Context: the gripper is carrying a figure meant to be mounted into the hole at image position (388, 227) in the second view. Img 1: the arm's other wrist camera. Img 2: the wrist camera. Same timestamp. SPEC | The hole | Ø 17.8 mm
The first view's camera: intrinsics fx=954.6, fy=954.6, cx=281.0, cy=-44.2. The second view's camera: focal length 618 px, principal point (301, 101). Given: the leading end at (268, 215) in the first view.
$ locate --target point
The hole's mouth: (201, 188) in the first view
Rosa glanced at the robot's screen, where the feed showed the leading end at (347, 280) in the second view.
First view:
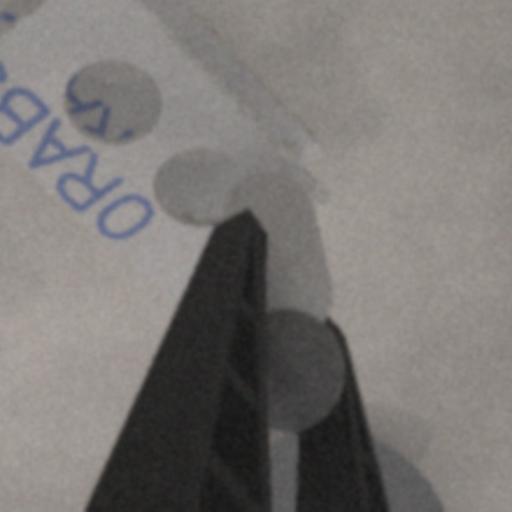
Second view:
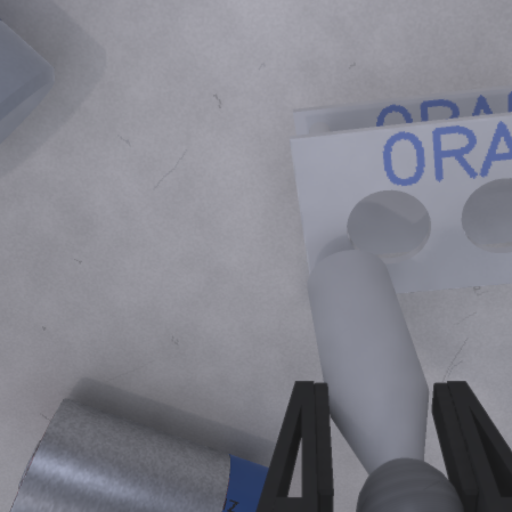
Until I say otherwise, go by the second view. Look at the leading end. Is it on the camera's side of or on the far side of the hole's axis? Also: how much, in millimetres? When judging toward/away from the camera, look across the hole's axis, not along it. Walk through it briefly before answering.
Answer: The second view: leading end at (347, 280), hole at (388, 227)
The first view: leading end at (268, 215), hole at (201, 188)
Let g be the gap along the axis, d the offset away from the second view's camera, and s the offset to the right in the second view
s ≈ -10.0 mm
In the second view it looks 9.1 mm out along the axis: 0.52 g + 0.85 d + 0.06 s = 9.1
In the first view it looks 4.0 mm out along the axis: 0.58 g - 0.59 d - 0.56 s = 4.0
Solving: g = 5.5 mm, d = 8.1 mm
Answer: 8.1 mm to the far side

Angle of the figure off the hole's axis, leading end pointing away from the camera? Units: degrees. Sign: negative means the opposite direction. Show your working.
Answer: If it were straight, the figure would be seen about 35° from end-on
It's seen about 45° from end-on
Its back end leans 45 - 35 = 10° away from the camera, so its leading end points towards the camera
Answer: -10

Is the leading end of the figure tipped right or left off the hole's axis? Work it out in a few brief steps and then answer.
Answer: Leading end at (347, 280)
30 mm back along its center line: (381, 409)
If it were straight, that would be at (354, 390)
The difference has a component of 23.6 px right
At about 6.08 px/mm, that's 23.6 / 6.08 = 3.9 mm
Its back end leans asin(3.9 / 30) = 7° that way, so its leading end points left
Answer: Left
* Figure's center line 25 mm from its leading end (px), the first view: (276, 284)
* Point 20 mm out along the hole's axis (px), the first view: (194, 258)
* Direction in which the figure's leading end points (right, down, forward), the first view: [-0.07, -0.17, 0.98]
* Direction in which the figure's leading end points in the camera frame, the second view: [-0.12, -0.46, 0.88]
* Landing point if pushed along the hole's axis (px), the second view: (346, 265)
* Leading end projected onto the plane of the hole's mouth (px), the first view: (267, 197)

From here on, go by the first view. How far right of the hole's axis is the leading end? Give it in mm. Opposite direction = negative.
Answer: 12.7

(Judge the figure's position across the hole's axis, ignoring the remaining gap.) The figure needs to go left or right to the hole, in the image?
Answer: Left
